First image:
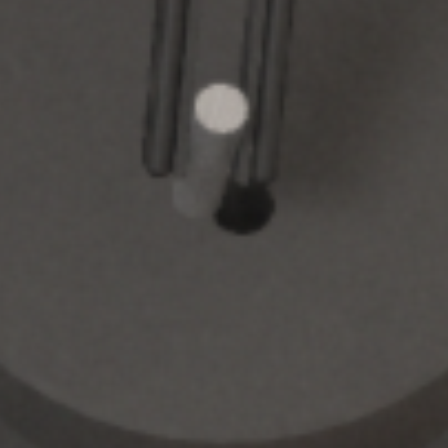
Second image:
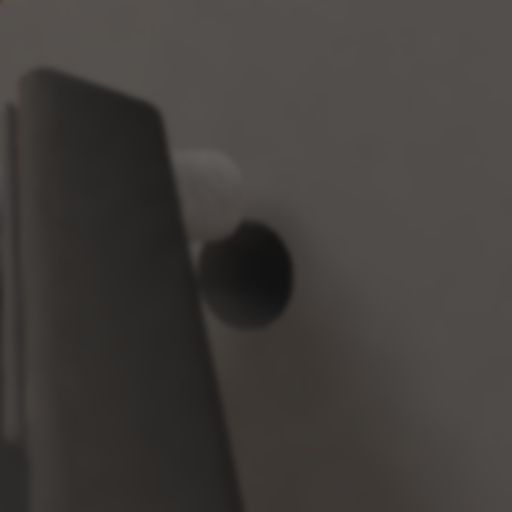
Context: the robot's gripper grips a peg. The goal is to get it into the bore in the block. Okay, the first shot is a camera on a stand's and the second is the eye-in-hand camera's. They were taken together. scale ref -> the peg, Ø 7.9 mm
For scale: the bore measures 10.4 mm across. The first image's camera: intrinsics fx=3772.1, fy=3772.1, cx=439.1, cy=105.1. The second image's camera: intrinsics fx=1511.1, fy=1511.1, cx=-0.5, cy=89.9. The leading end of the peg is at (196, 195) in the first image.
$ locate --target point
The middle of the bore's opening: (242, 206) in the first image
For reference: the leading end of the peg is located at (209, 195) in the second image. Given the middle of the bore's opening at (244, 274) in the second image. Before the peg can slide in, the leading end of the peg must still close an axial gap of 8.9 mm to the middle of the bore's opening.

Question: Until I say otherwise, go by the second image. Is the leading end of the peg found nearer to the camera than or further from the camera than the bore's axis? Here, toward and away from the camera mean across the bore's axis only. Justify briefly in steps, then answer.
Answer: The second image: tip at (209, 195), bore at (244, 274)
The first image: tip at (196, 195), bore at (242, 206)
Let g be the gap along the axis, d the offset away from the second image's camera, and s the offset downward in the second image
s ≈ -7.2 mm
In the second image it looks 2.3 mm out along the axis: 0.52 g + 0.86 d + 0.04 s = 2.3
In the first image it looks 2.0 mm out along the axis: 0.48 g - 0.69 d + 0.54 s = 2.0
Solving: g = 8.9 mm, d = -2.4 mm
Final answer: nearer
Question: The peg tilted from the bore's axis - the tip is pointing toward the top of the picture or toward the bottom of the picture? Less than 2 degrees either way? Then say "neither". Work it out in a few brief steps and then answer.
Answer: Tip at (209, 195)
20 mm back along its center line: (41, 213)
If it were straight, that would be at (69, 196)
The difference has a component of 14.8 px toward the bottom of the picture
At about 12.94 px/mm, that's 14.8 / 12.94 = 1.1 mm
Its back end leans asin(1.1 / 20) = 3° that way, so its tip points toward the top of the picture
Final answer: up
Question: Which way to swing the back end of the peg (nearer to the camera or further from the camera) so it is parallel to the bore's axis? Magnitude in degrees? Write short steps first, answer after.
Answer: Tip at (209, 195)
20 mm back along its center line: (41, 213)
If it were straight, that would be at (69, 196)
The difference has a component of 31.0 px further from the camera
At about 10.18 px/mm, that's 31.0 / 10.18 = 3.0 mm
Its back end leans asin(3.0 / 20) = 9° that way, so its tip points nearer to the camera
Final answer: nearer, 9 degrees
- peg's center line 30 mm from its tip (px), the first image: (219, 114)
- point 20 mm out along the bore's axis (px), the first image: (240, 145)
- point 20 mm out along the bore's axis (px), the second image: (117, 285)
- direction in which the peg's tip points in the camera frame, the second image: [0.75, -0.02, 0.66]
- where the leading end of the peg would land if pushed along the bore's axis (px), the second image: (261, 194)
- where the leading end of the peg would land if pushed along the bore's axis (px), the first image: (198, 222)
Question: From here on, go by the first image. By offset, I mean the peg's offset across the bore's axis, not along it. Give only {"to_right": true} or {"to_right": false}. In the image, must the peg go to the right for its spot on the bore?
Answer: {"to_right": true}
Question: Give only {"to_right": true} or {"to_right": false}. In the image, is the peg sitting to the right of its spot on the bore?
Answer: {"to_right": false}
